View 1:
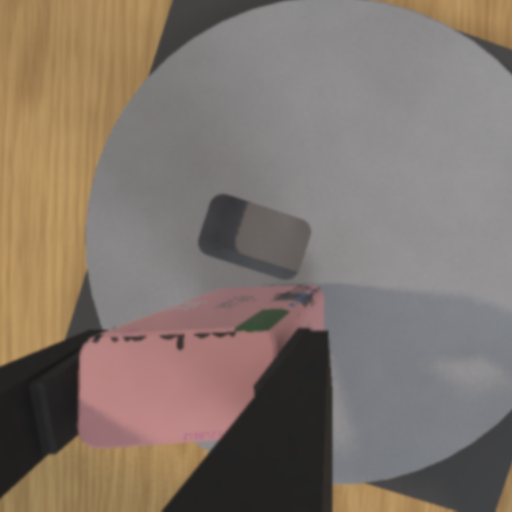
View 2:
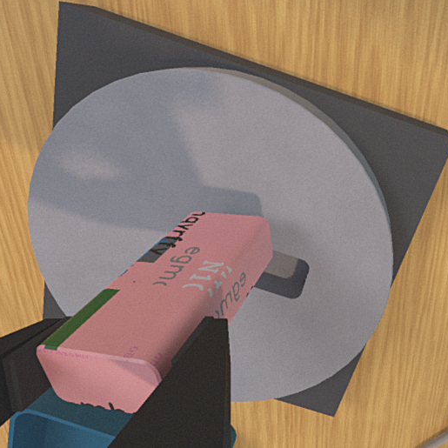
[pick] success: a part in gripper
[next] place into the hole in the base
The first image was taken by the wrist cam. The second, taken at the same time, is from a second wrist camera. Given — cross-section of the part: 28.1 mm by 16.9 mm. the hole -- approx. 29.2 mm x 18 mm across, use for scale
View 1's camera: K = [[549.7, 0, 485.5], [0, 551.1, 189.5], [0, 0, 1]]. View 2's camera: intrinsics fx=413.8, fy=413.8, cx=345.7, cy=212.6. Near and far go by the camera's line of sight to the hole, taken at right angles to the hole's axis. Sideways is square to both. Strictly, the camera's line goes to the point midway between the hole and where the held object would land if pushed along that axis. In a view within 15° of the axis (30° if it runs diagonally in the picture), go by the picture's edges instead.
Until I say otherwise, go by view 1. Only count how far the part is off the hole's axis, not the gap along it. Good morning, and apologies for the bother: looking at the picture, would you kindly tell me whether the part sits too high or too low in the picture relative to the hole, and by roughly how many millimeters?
Too low, by 21.1 mm

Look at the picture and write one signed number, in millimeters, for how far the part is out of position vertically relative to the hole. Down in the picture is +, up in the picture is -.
+21.1 mm

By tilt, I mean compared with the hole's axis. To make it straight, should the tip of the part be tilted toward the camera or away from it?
The tip should be tilted 9° toward the camera.

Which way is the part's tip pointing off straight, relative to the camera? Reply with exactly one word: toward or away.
away

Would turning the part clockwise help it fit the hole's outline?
Yes.
